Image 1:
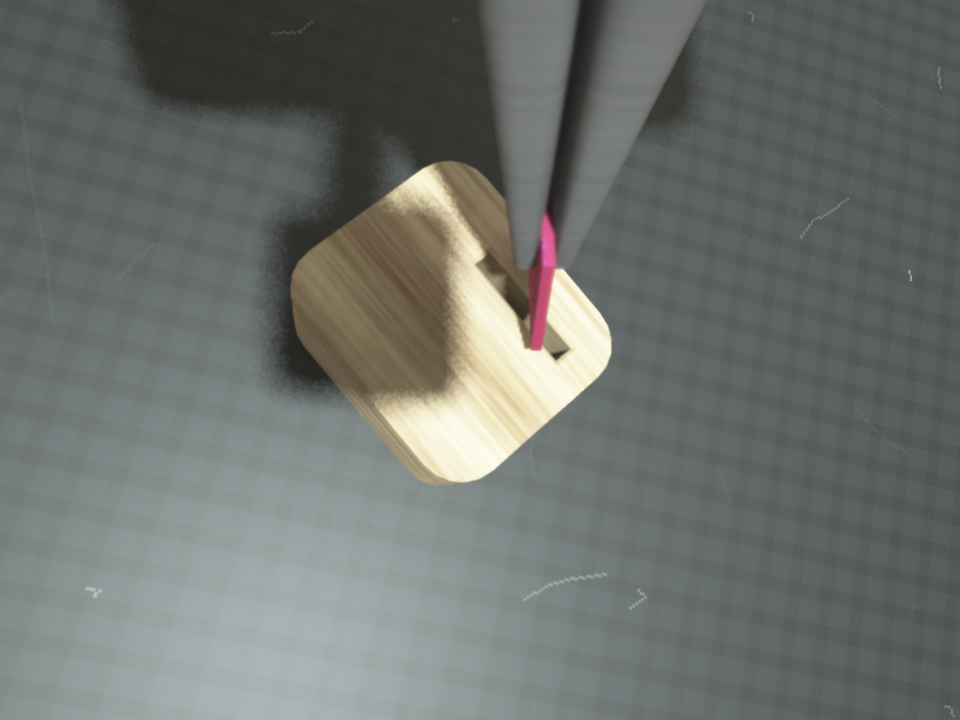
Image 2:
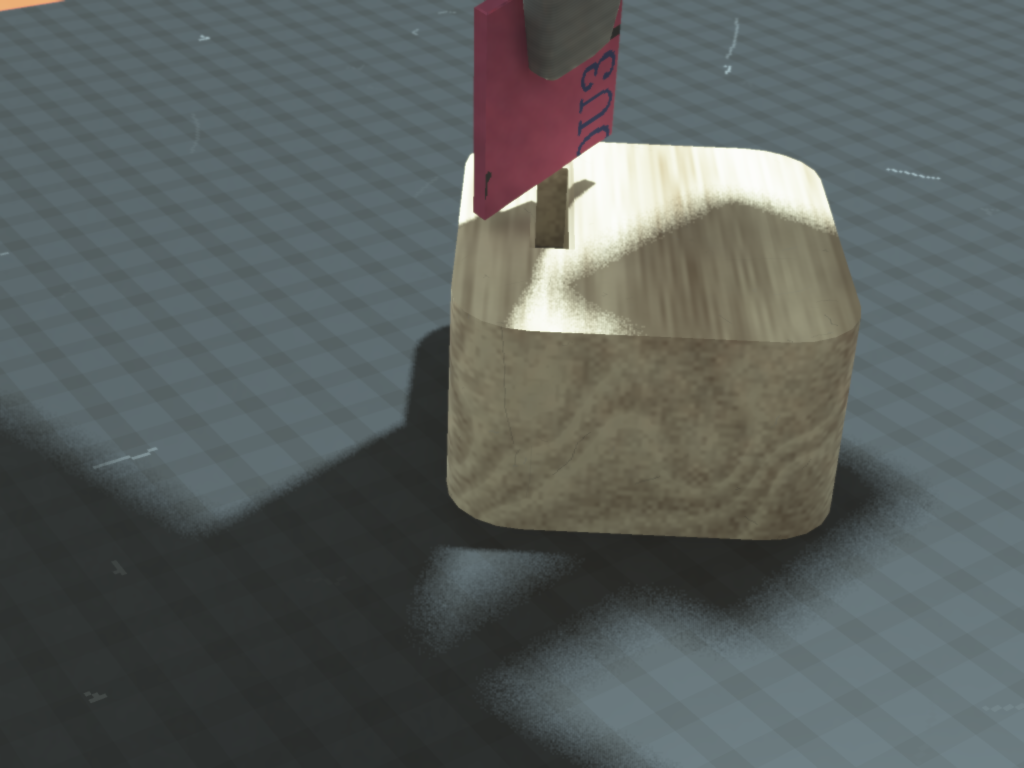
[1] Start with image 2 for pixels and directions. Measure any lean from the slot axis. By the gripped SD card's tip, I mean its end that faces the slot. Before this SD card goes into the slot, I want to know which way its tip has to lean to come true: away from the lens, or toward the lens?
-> Toward the lens
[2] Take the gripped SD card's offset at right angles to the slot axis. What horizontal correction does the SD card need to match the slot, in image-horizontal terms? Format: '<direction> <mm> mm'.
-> right 1 mm
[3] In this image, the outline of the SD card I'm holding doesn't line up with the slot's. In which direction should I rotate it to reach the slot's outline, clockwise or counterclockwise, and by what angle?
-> Counterclockwise, 42°.
